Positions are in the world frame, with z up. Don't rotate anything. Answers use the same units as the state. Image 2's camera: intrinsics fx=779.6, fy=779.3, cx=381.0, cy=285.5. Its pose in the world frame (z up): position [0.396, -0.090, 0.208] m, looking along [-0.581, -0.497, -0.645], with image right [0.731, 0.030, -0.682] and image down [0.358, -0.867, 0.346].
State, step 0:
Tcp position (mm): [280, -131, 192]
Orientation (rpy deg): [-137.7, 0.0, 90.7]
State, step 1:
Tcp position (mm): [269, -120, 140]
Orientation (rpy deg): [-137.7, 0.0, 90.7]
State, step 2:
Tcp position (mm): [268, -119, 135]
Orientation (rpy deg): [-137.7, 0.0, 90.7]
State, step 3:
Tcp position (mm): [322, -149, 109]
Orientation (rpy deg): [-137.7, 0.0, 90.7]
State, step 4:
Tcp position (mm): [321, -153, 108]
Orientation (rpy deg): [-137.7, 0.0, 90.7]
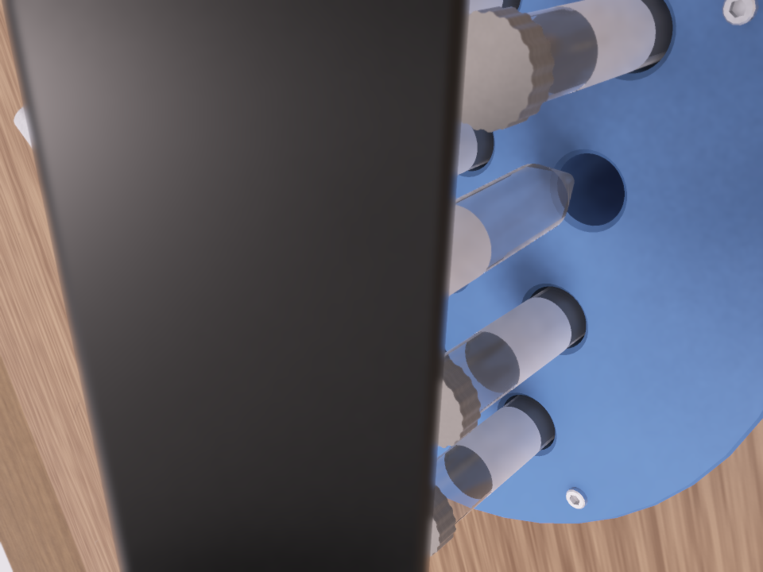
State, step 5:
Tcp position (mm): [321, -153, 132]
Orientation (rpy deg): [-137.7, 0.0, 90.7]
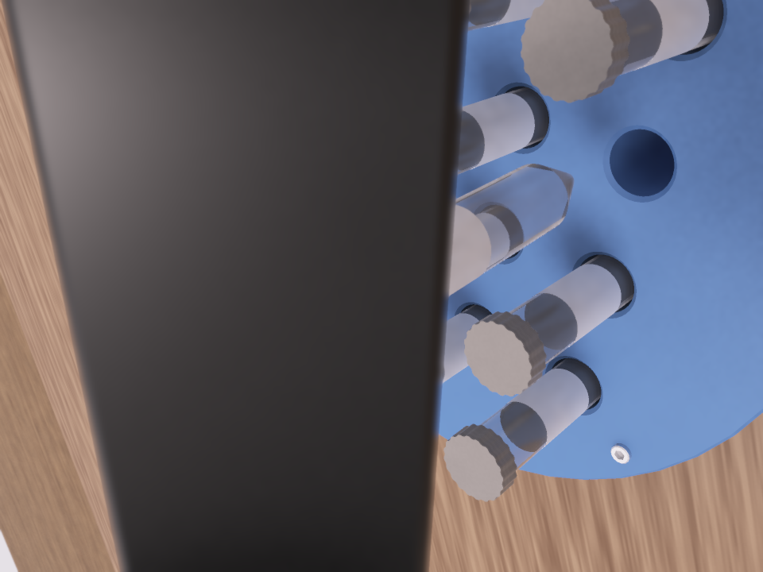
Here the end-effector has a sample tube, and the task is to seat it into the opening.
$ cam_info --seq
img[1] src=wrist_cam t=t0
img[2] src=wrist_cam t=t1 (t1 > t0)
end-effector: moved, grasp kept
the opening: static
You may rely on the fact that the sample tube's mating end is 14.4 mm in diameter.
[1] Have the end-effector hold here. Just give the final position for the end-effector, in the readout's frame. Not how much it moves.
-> [321, -153, 132]

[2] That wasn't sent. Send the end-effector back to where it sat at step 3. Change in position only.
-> [1, 4, -23]
